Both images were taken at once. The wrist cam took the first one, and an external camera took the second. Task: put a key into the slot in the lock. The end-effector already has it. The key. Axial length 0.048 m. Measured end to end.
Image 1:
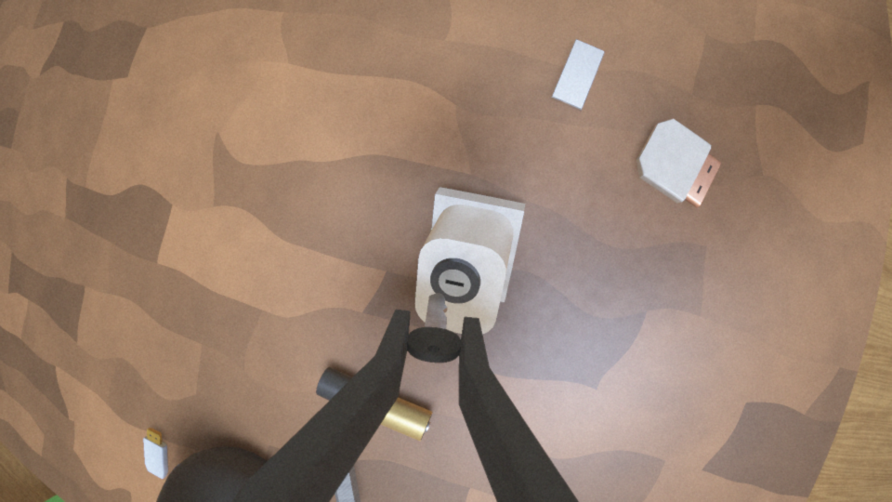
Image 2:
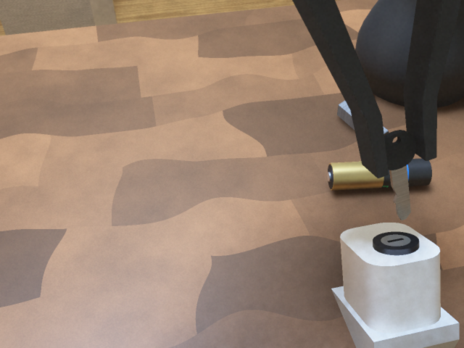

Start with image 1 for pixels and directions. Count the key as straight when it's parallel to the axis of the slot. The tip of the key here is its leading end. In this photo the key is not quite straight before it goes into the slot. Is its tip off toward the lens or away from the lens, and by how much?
Away from the lens, 13°
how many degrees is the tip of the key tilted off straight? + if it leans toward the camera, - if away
-13°
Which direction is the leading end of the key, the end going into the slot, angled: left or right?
left
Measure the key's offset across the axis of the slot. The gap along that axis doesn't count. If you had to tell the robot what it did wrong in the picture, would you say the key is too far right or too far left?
I'd say it's too far left.
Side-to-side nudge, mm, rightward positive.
4 mm
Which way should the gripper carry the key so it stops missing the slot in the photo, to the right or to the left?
It should carry it to the right.
